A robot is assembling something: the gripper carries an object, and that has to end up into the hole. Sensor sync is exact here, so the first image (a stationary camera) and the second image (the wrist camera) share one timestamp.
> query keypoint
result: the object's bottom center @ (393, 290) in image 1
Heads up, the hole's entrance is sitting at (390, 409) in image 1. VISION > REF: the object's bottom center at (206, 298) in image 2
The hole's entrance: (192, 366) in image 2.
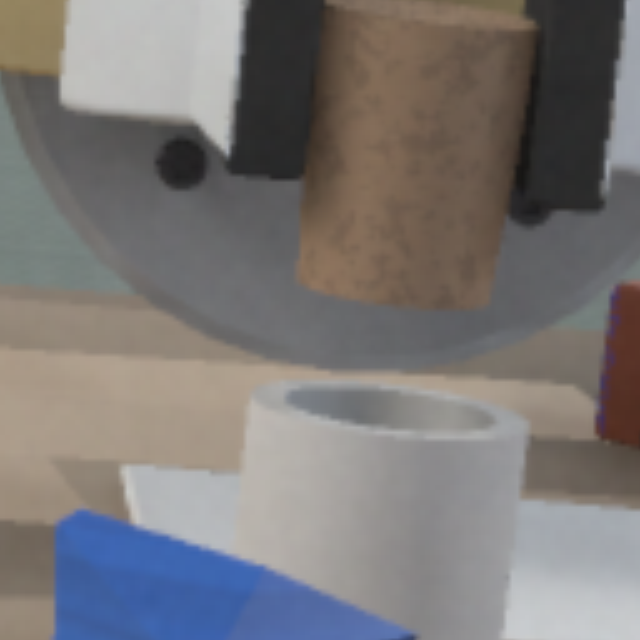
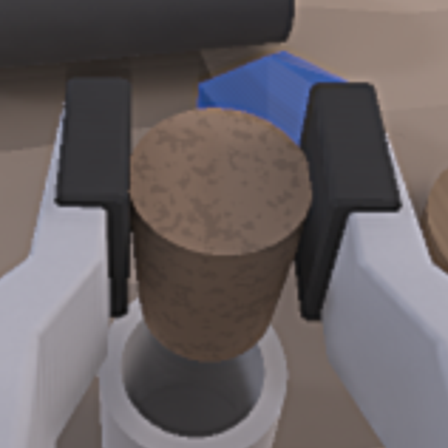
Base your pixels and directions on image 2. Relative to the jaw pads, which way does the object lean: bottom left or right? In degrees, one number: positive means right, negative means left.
0
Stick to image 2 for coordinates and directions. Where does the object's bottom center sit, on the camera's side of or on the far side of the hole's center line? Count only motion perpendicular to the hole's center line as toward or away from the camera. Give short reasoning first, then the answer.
Image 2: bottom at (206, 298), hole at (192, 366)
Image 1: bottom at (393, 290), hole at (390, 409)
Let g be the gap along the axis, d the offset away from image 2's camera, and s the offset to the right in image 2
s ≈ 0.9 mm
In image 2 it looks 8.3 mm out along the axis: 0.45 g + 0.89 d - 0.01 s = 8.3
In image 1 it looks 10.5 mm out along the axis: 0.98 g - 0.18 d = 10.5
Solving: g = 11.4 mm, d = 3.6 mm
Answer: Far side
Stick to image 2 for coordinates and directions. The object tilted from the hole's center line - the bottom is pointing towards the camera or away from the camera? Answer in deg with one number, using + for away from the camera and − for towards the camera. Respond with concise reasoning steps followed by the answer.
Bottom at (206, 298)
20 mm back along its center line: (216, 204)
If it were straight, that would be at (216, 204)
The difference has a component of 0.0 px towards the camera
At about 7.27 px/mm, that's 0.0 / 7.27 = 0.0 mm
Its back end leans asin(0.0 / 20) = 0° that way
Answer: 0
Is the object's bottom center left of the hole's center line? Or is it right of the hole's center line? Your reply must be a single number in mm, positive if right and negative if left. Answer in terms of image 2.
0.9
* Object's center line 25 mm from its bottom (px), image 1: (426, 11)
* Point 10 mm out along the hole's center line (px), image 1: (403, 300)
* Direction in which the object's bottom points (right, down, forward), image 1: [-0.13, 0.97, 0.18]
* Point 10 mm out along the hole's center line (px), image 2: (196, 328)
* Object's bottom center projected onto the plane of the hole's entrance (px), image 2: (201, 342)
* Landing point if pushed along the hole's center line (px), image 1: (379, 415)
